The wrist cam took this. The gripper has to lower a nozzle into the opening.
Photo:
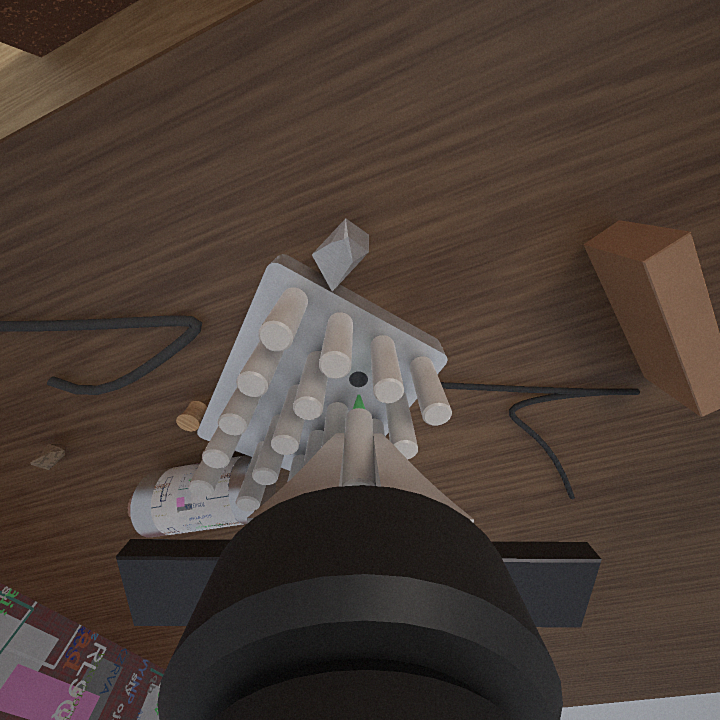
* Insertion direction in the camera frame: [0.00, -0.51, 0.86]
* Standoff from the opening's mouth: 12.3 mm
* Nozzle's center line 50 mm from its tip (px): (358, 464)
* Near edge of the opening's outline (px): (358, 371)
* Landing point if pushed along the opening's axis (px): (358, 383)
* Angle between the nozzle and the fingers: 14°
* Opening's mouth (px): (358, 379)
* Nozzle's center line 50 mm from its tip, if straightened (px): (358, 464)
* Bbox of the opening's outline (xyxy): [349, 371, 368, 387]

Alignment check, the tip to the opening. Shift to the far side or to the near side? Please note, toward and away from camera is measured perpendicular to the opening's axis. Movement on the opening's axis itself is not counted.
Near side

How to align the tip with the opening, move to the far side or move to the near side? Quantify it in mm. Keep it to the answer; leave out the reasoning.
Near side, 2.9 mm
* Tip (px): (358, 395)
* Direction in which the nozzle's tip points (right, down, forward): [0.00, -0.51, 0.86]
